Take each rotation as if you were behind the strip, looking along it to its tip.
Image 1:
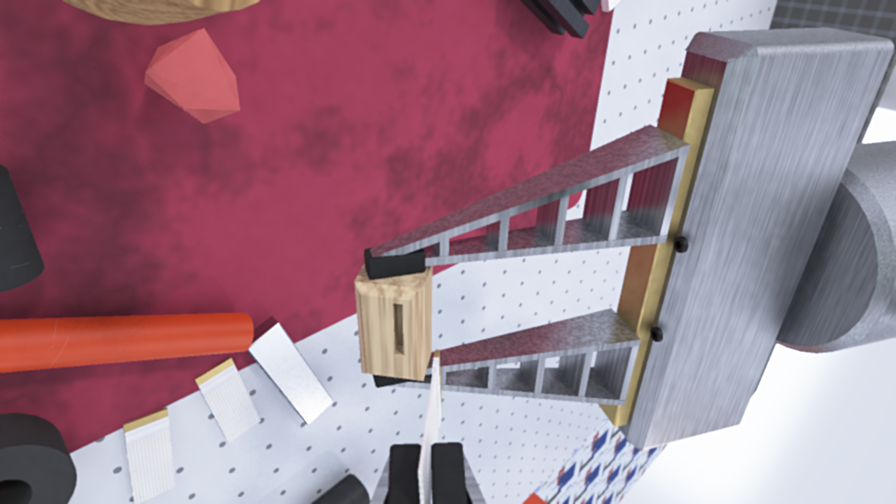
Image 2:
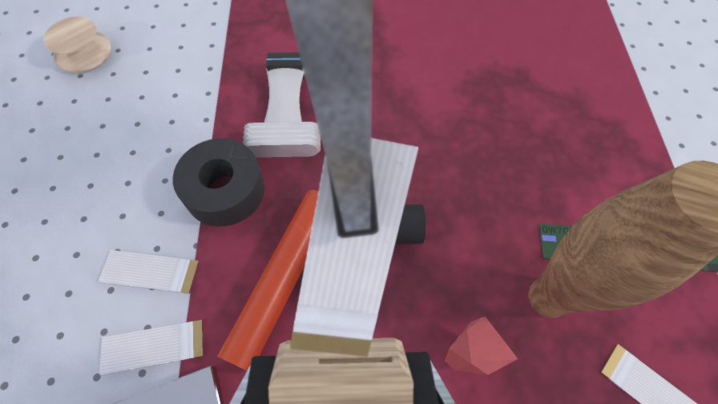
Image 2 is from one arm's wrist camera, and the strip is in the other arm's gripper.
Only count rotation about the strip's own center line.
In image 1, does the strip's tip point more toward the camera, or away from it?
away

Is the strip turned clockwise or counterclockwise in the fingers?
counterclockwise

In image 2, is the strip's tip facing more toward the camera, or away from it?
away
